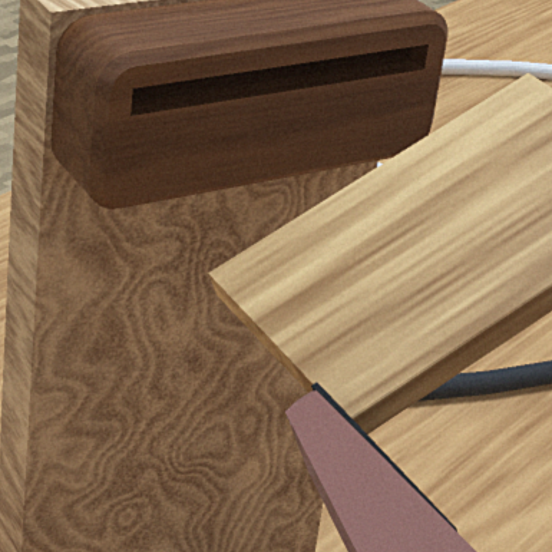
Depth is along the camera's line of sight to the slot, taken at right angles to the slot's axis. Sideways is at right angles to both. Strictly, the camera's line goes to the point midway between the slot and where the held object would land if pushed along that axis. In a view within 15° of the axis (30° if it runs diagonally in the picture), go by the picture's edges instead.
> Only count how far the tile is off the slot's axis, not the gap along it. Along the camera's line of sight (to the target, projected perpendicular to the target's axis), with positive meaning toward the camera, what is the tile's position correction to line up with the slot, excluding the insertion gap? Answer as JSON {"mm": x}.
{"mm": -5.7}

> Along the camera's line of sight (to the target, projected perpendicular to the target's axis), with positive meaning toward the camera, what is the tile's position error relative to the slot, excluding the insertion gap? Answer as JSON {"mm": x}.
{"mm": 5.7}

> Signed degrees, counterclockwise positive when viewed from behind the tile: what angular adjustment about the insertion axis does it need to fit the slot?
-25

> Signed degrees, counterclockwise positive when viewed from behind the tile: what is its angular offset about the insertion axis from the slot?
+25

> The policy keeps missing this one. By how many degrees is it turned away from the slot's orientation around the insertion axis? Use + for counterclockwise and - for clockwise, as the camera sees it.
25°

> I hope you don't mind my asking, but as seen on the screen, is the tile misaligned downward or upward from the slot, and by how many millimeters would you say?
Downward, 3.8 mm

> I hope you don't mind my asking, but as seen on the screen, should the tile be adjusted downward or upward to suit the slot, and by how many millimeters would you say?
Upward, 3.8 mm
